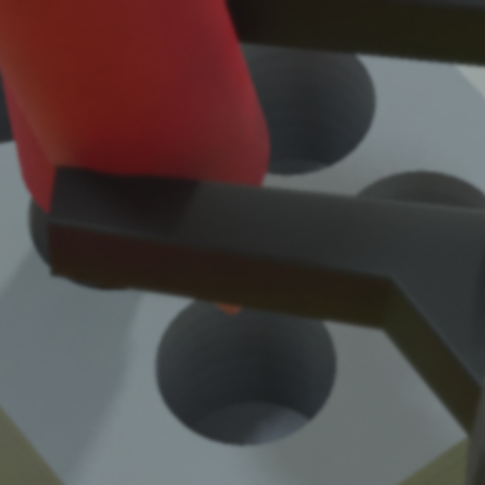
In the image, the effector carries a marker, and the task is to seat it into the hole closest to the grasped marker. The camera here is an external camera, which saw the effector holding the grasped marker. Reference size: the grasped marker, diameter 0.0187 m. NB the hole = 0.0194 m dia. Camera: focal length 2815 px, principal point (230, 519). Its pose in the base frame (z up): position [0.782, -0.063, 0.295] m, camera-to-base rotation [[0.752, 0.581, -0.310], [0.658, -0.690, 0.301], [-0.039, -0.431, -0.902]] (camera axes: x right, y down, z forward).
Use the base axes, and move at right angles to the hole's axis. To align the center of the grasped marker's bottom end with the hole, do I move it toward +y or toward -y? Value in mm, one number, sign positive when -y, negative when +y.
-0.5
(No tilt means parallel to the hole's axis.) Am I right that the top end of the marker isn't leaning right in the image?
Yes
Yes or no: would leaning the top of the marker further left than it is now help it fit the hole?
no
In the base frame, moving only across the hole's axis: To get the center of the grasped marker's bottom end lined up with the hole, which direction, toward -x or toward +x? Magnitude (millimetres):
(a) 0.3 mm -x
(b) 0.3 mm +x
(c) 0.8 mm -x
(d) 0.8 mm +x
d
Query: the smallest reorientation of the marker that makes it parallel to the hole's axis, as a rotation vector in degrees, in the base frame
[-11, -1, 0]
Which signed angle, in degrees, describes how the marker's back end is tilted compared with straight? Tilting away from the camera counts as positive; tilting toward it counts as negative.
-9°
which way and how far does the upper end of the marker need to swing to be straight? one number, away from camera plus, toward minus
+9°
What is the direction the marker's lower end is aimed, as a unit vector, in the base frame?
[-0.02, 0.20, -0.98]
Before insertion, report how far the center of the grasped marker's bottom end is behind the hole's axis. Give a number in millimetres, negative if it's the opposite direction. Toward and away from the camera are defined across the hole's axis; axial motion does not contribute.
0.2
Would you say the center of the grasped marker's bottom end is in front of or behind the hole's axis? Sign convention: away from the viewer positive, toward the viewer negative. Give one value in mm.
0.2
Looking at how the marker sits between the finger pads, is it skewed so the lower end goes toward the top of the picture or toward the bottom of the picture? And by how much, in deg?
9° up
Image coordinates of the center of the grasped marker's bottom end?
(232, 305)
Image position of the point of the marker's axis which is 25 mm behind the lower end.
(191, 212)
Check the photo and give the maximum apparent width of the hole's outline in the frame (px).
182
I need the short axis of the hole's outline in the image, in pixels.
159
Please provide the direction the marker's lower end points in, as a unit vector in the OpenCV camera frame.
[0.15, 0.28, 0.95]
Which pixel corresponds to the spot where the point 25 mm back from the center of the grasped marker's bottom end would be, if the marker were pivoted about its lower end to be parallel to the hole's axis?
(222, 173)
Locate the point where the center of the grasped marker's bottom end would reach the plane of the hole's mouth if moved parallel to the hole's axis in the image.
(236, 363)
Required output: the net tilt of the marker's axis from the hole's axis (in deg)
11
